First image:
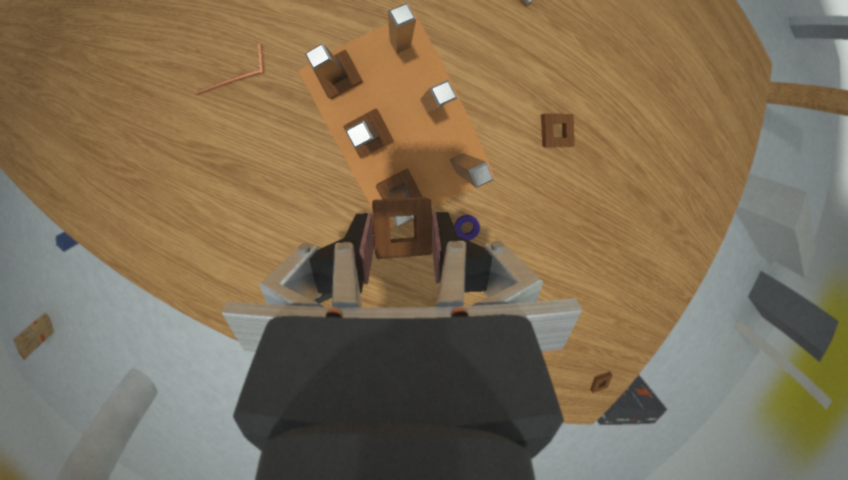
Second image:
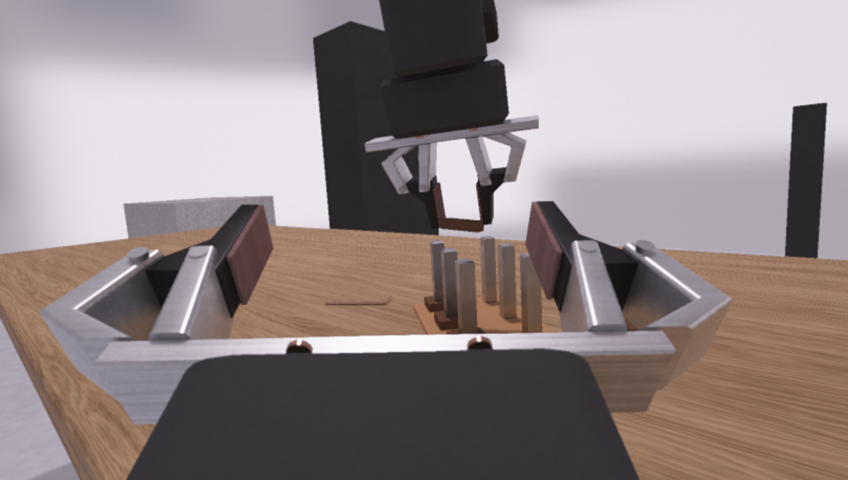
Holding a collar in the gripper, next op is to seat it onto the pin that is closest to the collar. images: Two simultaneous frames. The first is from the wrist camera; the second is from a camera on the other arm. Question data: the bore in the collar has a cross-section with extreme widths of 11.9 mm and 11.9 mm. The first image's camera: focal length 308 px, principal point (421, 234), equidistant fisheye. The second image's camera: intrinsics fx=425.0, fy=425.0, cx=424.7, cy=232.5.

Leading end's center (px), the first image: (401, 225)
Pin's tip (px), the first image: (401, 215)
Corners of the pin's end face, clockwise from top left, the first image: (390, 211), (405, 204), (412, 218), (398, 225)
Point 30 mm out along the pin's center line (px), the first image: (403, 233)
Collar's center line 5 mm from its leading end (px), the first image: (402, 228)
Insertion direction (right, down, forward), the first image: [-0.08, -0.33, 0.94]
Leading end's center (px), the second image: (462, 230)
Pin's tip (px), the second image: (464, 260)
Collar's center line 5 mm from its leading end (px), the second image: (463, 222)
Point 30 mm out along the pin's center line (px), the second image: (462, 217)
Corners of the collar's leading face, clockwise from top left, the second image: (439, 228), (448, 227), (484, 231), (478, 232)
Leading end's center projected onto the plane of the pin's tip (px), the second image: (463, 259)
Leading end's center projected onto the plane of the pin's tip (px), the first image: (400, 213)
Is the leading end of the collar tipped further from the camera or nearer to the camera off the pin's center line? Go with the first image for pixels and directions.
Further
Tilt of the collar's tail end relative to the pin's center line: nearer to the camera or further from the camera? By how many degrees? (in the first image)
5.0 degrees nearer
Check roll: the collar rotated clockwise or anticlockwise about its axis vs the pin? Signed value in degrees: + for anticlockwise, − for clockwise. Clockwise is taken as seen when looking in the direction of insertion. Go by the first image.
-25.6
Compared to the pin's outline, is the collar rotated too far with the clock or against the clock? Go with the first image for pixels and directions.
with
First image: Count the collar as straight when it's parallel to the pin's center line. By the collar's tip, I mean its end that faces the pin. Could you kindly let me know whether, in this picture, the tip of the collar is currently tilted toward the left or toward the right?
The tip is tilted toward the left.
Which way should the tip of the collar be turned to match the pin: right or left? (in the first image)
Right
